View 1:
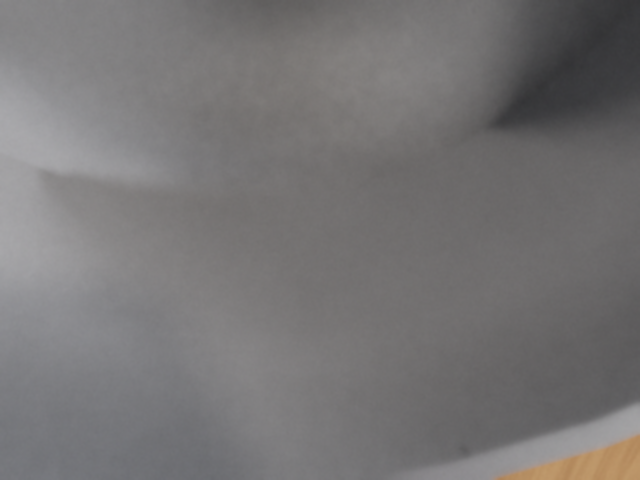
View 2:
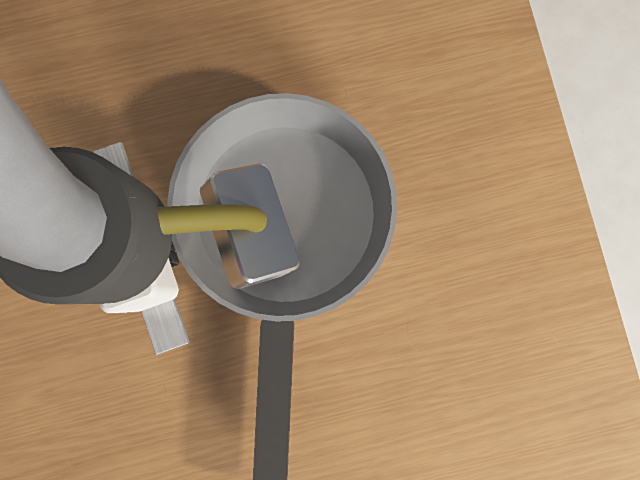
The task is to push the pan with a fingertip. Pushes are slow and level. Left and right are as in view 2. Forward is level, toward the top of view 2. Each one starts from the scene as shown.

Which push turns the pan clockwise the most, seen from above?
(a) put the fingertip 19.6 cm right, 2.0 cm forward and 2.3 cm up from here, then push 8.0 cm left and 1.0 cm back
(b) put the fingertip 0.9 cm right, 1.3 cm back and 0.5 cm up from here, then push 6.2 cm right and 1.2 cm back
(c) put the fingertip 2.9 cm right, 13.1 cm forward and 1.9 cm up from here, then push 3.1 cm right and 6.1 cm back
(a)
